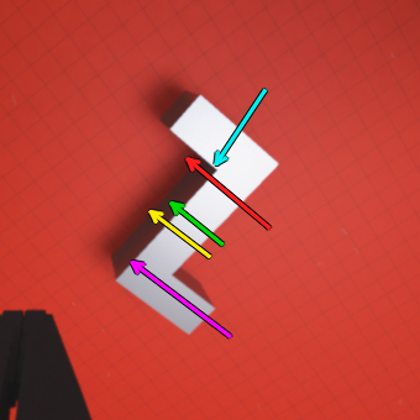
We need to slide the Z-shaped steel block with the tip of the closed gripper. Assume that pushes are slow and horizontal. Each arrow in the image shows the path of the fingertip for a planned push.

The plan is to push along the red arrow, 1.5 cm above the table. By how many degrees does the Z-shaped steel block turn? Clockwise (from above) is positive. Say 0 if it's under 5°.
-35
